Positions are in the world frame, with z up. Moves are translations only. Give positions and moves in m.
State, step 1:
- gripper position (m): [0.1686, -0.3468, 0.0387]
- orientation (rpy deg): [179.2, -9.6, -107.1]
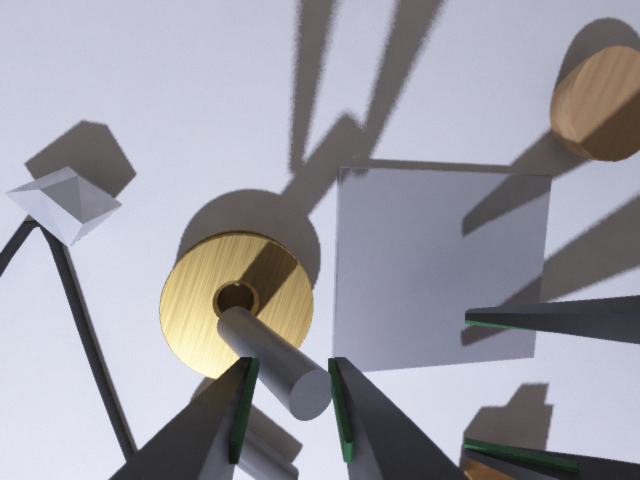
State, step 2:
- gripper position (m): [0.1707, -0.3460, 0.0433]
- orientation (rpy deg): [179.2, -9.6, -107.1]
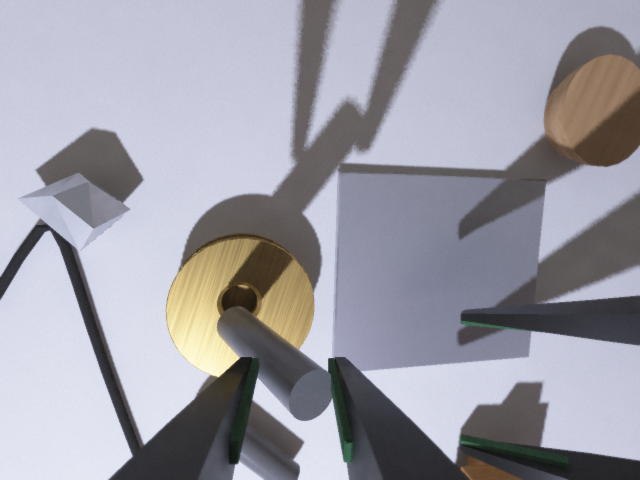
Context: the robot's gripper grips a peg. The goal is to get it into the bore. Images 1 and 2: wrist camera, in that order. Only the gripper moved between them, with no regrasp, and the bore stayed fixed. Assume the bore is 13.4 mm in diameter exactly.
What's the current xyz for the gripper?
[0.1707, -0.3460, 0.0433]

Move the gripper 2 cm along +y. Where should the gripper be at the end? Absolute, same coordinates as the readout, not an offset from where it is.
[0.1707, -0.3260, 0.0433]

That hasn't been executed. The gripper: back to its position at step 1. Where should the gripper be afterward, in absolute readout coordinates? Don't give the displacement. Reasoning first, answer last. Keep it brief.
Now at [0.1707, -0.3460, 0.0433]
Move by [-0.0021, -0.0008, -0.0046]
x: 0.1707 - 0.0021 = 0.1686
y: -0.3460 - 0.0008 = -0.3468
z: 0.0433 - 0.0046 = 0.0387
Final answer: [0.1686, -0.3468, 0.0387]
